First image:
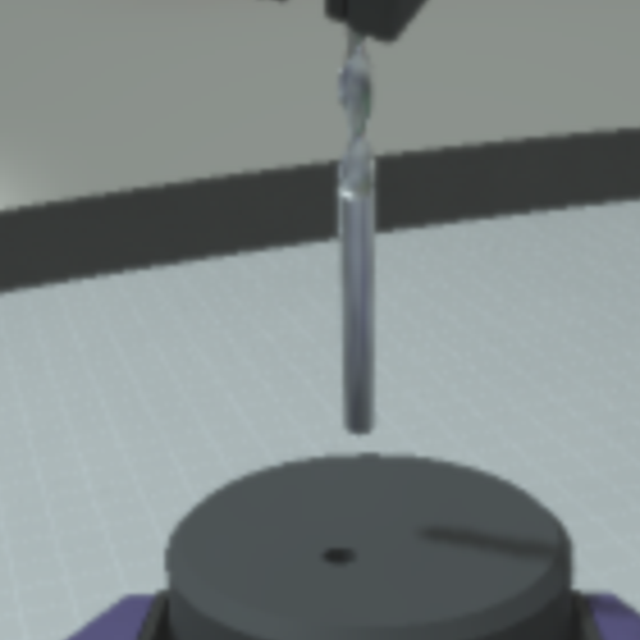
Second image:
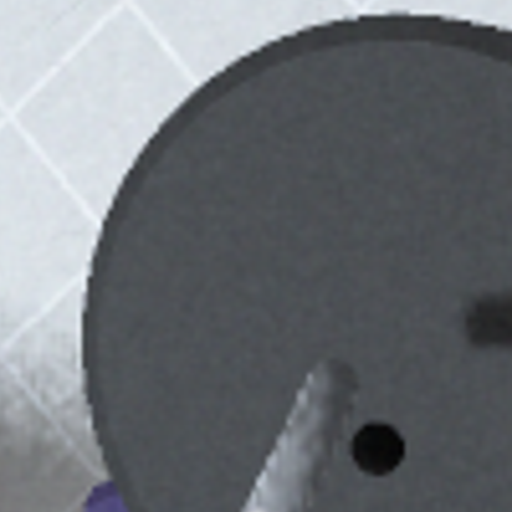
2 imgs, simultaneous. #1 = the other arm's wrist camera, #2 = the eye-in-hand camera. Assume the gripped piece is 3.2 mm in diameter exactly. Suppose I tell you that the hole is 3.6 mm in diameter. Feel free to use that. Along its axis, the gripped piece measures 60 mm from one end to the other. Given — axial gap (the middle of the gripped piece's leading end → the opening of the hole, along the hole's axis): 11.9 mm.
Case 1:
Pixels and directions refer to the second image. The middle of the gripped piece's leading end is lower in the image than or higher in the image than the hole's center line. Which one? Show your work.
Leading end at (334, 383), hole at (377, 448)
Gap along the axis ≈ 11.9 mm
Pushed straight in, it lands at (379, 370)
Its miss has a component of 78.5 px toward the top of the picture
Scale that way ≈ 15.45 px/mm
Offset = 78.5 / 15.45 = 5.1 mm
So: Higher
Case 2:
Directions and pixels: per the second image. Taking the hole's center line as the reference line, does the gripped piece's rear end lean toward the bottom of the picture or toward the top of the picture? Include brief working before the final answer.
Leading end at (334, 383)
20 mm back along its center line: (283, 495)
If it were straight, that would be at (246, 408)
The difference has a component of 87.7 px toward the bottom of the picture
At about 18.14 px/mm, that's 87.7 / 18.14 = 4.8 mm
Its rear end leans asin(4.8 / 20) = 14° that way, so its leading end points toward the top of the picture
So: Down
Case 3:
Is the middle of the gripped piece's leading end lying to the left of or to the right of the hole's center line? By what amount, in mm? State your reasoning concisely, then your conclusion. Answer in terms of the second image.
Leading end at (334, 383), hole at (377, 448)
Gap along the axis ≈ 11.9 mm
Pushed straight in, it lands at (379, 370)
Its miss has a component of 0.4 px to the right
Scale that way ≈ 15.08 px/mm
Offset = 0.4 / 15.08 = 0.0 mm
So: 0.0 mm
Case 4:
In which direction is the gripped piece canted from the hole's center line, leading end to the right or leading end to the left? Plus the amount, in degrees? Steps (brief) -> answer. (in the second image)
Leading end at (334, 383)
20 mm back along its center line: (283, 495)
If it were straight, that would be at (246, 408)
The difference has a component of 33.8 px to the right
At about 17.56 px/mm, that's 33.8 / 17.56 = 1.9 mm
Its rear end leans asin(1.9 / 20) = 5° that way, so its leading end points to the left
So: 5° left
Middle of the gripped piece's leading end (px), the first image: (359, 427)
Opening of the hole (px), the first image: (339, 555)
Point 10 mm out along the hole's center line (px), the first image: (338, 464)
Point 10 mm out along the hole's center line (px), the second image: (340, 463)
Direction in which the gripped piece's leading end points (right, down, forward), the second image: [0.19, -0.39, 0.90]
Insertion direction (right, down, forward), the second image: [0.29, -0.16, 0.94]
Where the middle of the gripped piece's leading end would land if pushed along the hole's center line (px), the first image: (360, 534)
